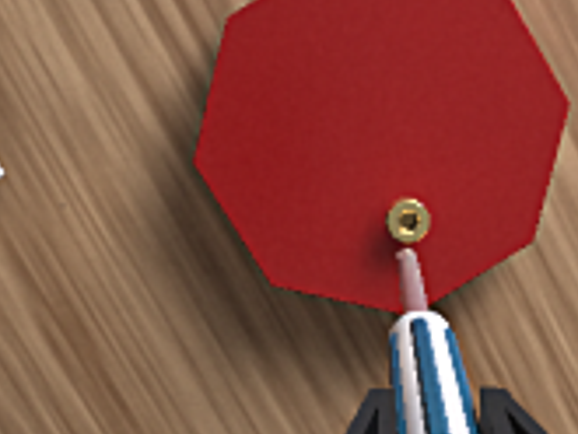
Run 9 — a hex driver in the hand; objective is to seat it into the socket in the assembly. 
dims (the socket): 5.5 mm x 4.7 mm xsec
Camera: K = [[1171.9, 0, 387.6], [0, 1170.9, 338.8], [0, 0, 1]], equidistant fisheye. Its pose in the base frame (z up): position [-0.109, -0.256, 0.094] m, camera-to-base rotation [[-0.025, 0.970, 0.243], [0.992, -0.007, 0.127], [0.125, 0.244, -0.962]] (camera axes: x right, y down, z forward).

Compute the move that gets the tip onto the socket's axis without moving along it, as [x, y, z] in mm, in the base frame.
[-5.5, 3.9, 0.0]
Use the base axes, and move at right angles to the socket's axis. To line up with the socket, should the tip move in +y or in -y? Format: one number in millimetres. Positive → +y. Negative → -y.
3.9
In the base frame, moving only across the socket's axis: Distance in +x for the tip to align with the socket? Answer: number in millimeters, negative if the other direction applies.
-5.5
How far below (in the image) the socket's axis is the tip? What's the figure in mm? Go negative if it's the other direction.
5.4
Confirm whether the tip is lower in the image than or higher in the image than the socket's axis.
Lower
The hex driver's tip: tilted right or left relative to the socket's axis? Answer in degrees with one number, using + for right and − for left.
6.1
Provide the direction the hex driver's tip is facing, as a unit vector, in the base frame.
[-0.03, 0.11, -0.99]
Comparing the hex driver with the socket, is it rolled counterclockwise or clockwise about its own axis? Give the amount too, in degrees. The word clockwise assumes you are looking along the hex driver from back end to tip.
Unclear from this view: somewhere between 43.0° clockwise and 1.0° counterclockwise. A closer look or another angle would help.
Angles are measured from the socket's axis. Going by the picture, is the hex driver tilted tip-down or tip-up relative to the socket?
tip-up
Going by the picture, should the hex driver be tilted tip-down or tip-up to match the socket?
tip-down
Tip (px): (406,257)
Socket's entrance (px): (409,221)
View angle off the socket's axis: 11.8°
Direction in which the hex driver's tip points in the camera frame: [-0.02, -0.27, 0.96]
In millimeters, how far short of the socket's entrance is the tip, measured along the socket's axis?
Unclear from nearly end-on: about 11 to 43 mm. A side view would settle it.
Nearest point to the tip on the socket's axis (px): (422,235)
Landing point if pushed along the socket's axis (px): (394,241)
